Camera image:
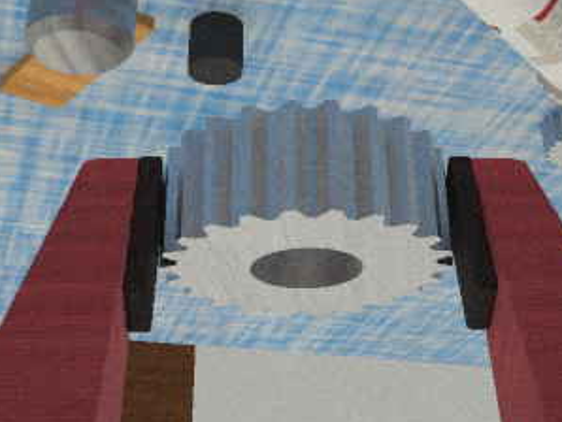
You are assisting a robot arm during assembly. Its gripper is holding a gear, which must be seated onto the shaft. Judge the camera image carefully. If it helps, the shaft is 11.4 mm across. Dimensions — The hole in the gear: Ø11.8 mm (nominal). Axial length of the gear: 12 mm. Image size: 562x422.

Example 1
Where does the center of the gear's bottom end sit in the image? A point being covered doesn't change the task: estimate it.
(304, 166)
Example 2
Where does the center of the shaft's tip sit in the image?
(77, 53)
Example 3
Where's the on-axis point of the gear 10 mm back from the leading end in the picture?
(306, 253)
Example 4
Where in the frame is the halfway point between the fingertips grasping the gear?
(305, 176)
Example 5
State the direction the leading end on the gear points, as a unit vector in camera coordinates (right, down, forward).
[-0.02, -0.83, 0.56]
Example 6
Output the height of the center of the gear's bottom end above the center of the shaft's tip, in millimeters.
7.3 mm
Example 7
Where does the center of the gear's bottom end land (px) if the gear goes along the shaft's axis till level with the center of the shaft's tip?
(303, 108)
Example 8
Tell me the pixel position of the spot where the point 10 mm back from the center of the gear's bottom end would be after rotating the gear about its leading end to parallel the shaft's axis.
(305, 253)
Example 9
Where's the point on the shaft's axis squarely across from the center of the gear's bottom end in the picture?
(70, 115)
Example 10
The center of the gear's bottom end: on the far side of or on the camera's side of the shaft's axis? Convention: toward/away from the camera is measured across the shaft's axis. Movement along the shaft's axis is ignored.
Far side
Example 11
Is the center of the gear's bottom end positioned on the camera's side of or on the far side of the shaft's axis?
Far side
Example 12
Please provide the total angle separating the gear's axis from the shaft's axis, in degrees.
0 deg
